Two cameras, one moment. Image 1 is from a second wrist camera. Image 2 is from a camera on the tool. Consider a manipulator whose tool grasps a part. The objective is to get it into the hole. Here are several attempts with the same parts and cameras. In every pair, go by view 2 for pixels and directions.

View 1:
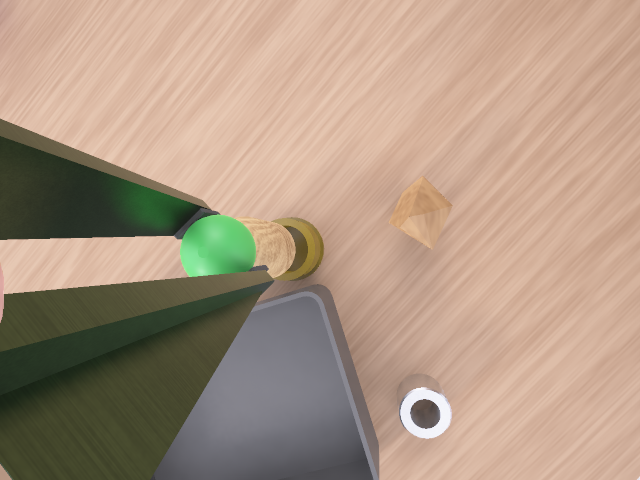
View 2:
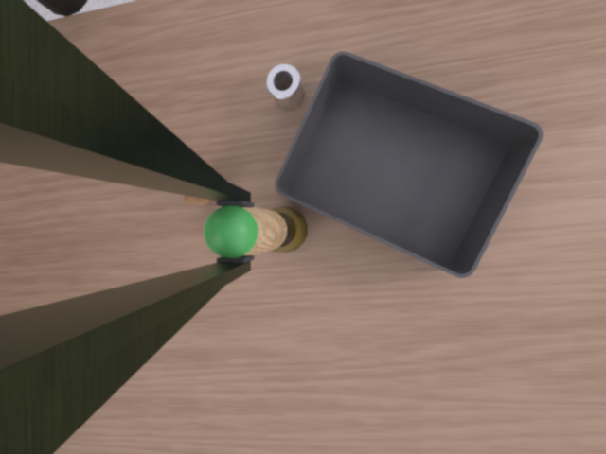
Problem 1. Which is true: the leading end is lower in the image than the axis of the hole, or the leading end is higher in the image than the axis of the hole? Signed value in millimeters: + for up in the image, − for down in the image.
0
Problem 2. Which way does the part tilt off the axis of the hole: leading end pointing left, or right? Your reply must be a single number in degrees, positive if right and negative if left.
0
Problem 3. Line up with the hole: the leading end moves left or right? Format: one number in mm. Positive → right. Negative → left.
0
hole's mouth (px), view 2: [279, 229]
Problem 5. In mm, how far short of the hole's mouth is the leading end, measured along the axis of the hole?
Unclear from this far: probably 18 to 42 mm. A closer look would settle it.

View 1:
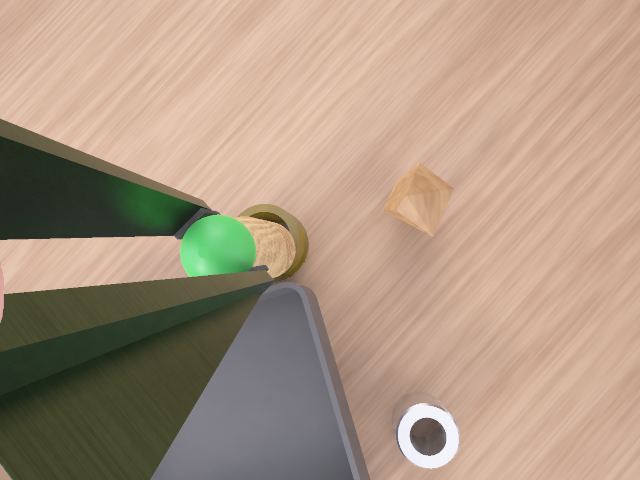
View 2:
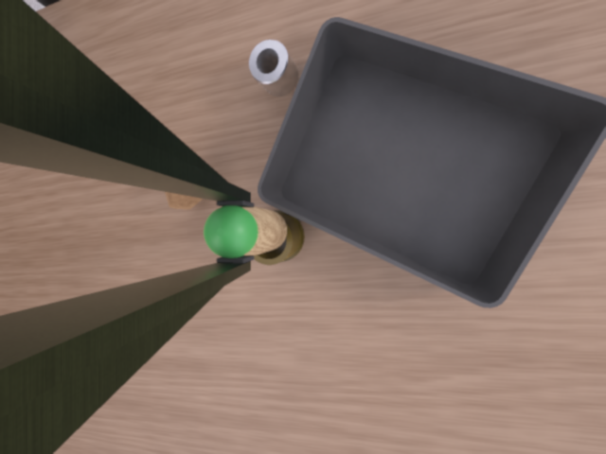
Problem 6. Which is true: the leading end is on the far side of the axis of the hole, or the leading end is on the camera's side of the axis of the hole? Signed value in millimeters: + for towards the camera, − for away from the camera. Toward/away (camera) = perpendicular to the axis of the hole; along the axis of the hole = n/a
3
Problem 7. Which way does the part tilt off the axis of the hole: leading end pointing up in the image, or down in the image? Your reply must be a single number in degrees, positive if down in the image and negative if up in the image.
3
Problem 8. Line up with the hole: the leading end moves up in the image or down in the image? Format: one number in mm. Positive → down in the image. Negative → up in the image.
6
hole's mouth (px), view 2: [267, 239]
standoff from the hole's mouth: 4 mm
